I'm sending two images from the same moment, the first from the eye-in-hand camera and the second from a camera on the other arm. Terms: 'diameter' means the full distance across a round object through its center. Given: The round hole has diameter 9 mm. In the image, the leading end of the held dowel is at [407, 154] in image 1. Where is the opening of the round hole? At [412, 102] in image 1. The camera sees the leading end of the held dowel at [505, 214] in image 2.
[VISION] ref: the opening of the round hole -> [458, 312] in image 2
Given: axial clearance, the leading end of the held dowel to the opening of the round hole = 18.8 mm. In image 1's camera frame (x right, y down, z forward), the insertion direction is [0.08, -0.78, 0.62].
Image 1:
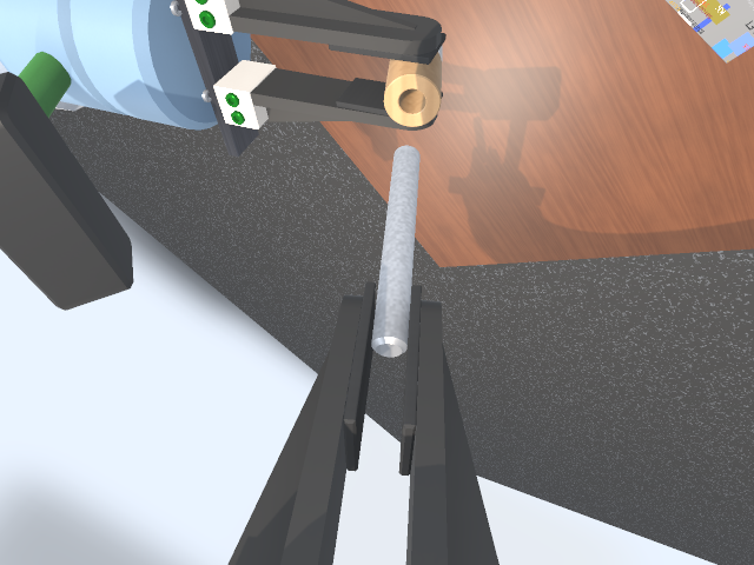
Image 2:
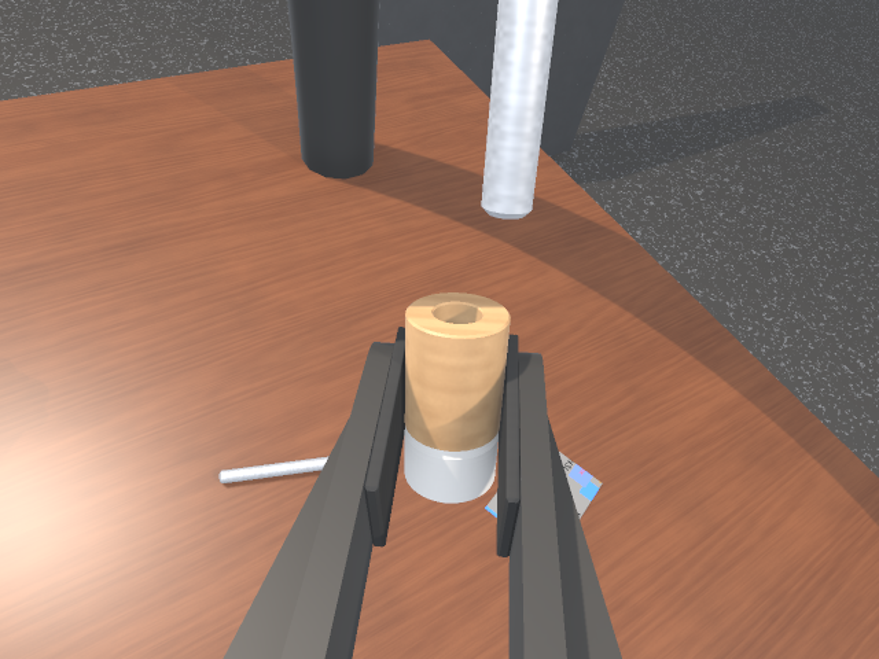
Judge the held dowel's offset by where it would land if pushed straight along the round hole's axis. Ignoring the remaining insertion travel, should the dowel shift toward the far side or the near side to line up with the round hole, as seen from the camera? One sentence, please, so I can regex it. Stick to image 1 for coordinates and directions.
It should shift toward the near side.

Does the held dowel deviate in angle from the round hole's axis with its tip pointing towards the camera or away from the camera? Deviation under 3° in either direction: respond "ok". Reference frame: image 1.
ok
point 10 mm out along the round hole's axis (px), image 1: [410, 119]
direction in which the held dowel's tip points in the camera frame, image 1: [0.08, -0.79, 0.61]
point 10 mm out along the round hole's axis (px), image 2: [460, 260]
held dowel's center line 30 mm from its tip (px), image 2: [527, 5]
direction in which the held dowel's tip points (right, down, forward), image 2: [-0.06, 0.89, 0.46]
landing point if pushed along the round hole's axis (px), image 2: [496, 316]
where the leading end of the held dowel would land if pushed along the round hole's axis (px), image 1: [410, 121]
